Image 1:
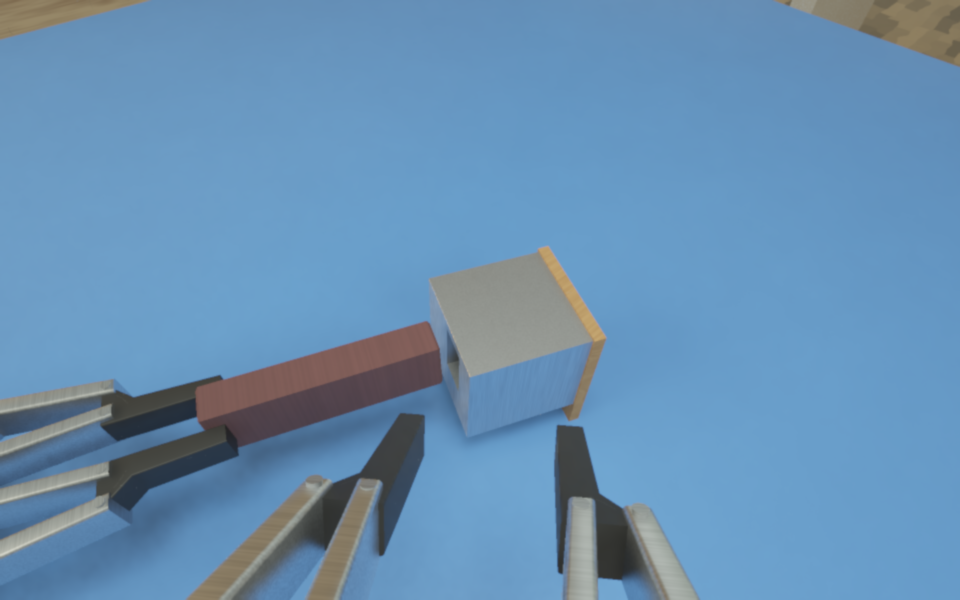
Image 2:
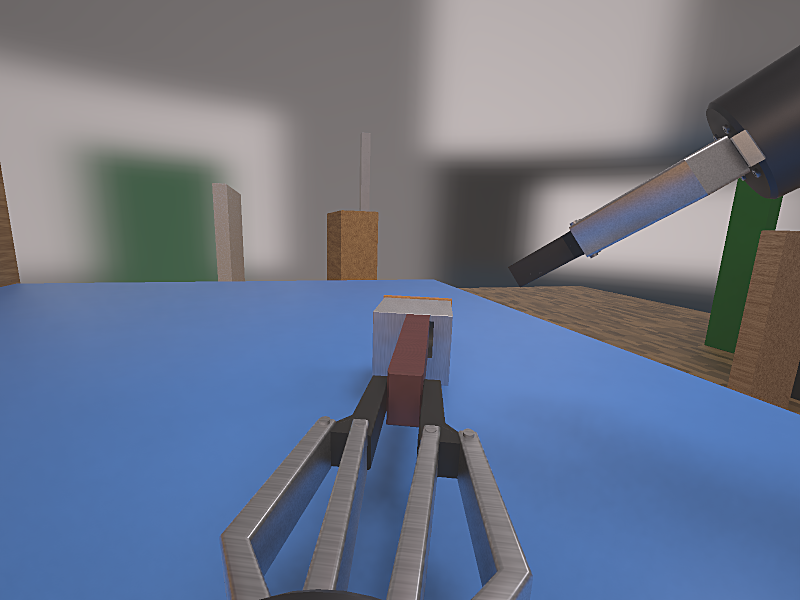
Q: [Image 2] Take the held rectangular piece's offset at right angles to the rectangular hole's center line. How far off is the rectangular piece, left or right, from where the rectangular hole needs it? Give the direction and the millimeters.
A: 4 mm left

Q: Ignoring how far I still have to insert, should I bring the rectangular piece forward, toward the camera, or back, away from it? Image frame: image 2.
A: I should bring it back.

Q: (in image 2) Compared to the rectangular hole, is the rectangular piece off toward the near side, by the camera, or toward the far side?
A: Toward the near side, 7 mm.

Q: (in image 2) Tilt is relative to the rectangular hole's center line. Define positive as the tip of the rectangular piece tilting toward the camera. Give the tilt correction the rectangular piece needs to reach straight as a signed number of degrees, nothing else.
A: -2

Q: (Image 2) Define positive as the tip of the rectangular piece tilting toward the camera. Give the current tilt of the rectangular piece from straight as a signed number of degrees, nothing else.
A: 2
